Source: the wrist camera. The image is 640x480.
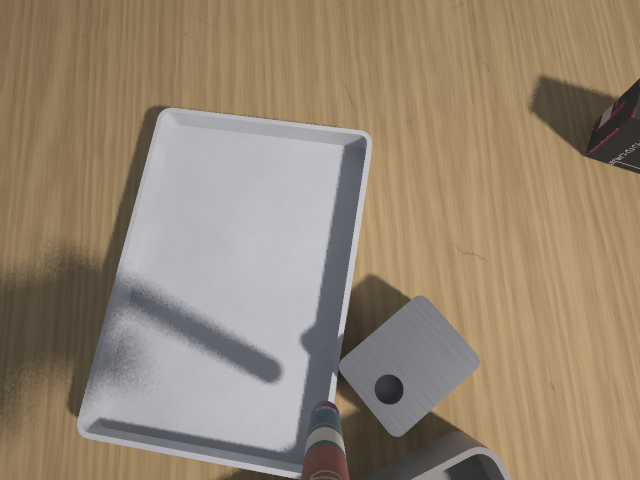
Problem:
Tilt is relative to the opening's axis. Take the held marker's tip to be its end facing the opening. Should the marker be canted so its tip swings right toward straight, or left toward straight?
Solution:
Right
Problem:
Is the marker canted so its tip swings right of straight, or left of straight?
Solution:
Left
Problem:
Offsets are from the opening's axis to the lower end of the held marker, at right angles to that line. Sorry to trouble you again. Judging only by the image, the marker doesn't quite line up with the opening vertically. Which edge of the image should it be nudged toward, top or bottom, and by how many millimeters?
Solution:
Top, 9.6 mm
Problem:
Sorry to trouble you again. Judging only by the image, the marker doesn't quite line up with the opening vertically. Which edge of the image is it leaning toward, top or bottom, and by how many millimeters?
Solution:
Bottom, 9.6 mm
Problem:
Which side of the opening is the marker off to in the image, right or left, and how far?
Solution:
Left, 27.3 mm
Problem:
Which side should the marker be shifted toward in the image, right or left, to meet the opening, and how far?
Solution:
Right, 27.3 mm
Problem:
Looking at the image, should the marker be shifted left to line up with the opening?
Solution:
No
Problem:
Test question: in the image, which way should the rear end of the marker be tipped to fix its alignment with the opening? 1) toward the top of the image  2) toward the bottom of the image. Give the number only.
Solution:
1
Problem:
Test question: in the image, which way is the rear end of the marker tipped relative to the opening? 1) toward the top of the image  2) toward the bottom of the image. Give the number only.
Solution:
2
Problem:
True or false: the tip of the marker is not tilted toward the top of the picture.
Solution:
False
